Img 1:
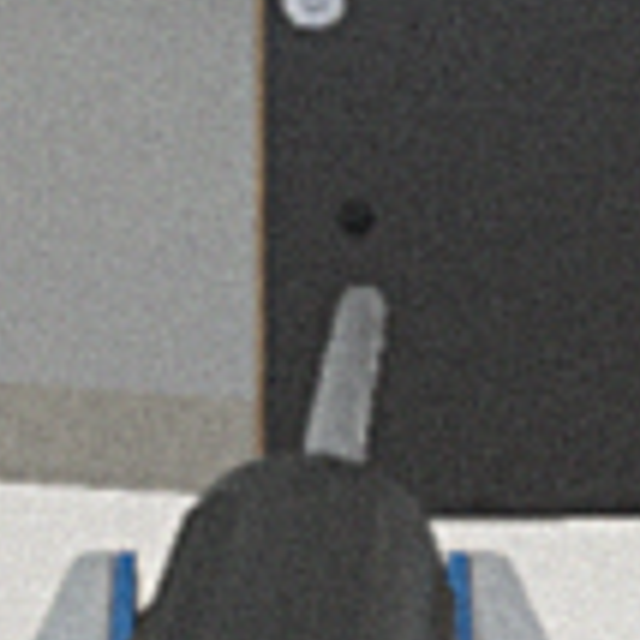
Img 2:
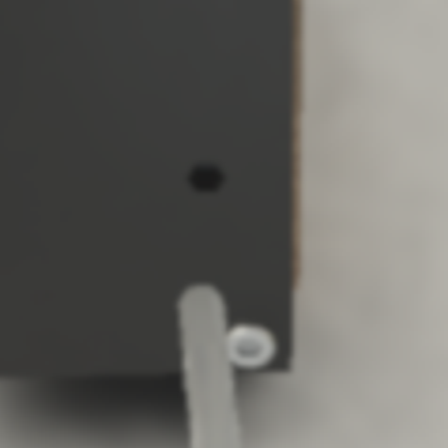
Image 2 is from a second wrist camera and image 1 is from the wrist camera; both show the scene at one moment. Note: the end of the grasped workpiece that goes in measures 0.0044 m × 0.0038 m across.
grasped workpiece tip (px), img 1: (362, 304)
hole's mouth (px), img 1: (355, 217)
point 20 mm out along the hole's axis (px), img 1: (361, 262)
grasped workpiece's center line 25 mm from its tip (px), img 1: (346, 383)
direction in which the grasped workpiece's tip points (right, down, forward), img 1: [0.09, -0.04, 1.00]
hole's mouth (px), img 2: (206, 178)
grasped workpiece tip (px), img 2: (200, 300)
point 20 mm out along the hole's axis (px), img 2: (202, 275)
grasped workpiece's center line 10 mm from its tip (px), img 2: (207, 358)
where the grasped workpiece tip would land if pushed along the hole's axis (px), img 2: (206, 161)
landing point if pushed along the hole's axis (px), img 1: (354, 237)
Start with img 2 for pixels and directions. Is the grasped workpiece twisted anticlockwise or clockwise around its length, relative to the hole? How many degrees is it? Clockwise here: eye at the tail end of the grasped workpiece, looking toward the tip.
Unclear from this view: somewhere between 6° clockwise and 23° anticlockwise. I'd look again from closer, or from another side.
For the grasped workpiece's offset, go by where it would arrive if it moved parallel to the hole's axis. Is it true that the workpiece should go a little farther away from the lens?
Yes
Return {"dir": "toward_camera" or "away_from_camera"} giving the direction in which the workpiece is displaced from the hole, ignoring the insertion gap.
{"dir": "toward_camera"}
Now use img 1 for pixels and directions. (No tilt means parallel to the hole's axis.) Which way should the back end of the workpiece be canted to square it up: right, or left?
It should be canted right.
